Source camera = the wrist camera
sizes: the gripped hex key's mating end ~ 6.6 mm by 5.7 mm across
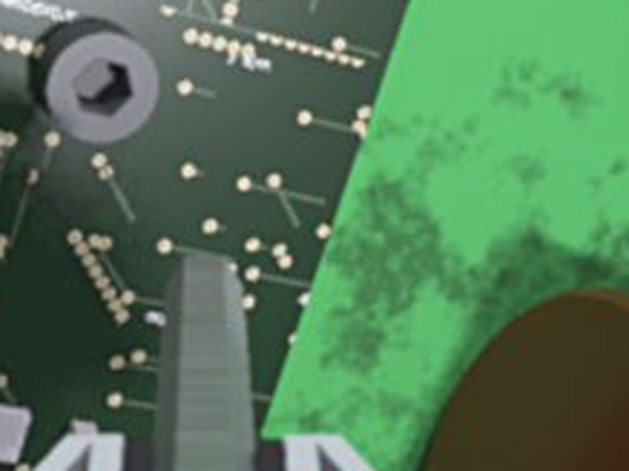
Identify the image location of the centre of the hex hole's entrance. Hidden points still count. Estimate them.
(103,88)
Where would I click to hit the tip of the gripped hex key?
(203,284)
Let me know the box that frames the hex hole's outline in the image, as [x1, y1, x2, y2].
[75, 60, 132, 116]
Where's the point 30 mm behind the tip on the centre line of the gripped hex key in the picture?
(203,463)
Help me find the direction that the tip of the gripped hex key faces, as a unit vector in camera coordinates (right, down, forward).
[0.00, -0.20, 0.98]
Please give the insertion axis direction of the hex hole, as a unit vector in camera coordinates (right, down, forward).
[-0.26, -0.23, 0.94]
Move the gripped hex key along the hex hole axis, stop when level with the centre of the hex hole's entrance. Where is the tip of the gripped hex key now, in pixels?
(103,132)
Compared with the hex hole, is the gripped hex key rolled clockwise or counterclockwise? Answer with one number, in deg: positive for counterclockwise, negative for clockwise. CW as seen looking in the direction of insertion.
18
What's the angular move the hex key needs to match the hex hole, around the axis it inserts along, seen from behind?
18 degrees clockwise
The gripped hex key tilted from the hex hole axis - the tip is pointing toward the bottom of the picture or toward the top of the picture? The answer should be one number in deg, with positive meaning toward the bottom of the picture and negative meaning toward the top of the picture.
3
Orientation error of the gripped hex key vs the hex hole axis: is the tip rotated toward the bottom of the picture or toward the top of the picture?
Down
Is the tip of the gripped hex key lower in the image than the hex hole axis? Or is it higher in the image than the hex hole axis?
Lower
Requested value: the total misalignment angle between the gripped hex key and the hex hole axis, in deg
16 deg
